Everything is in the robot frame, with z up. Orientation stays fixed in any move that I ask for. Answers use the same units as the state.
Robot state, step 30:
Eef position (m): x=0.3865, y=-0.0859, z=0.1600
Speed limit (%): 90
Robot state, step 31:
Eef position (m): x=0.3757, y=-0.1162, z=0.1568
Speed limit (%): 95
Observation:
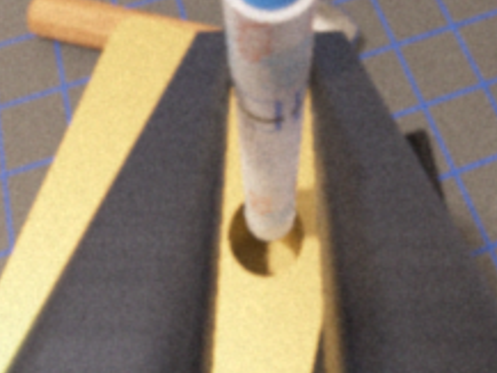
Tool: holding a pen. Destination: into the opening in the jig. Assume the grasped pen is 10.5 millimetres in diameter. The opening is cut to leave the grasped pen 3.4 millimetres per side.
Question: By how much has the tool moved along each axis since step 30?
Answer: x=-0.0108, y=-0.0303, z=-0.0032
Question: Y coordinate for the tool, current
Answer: -0.1162
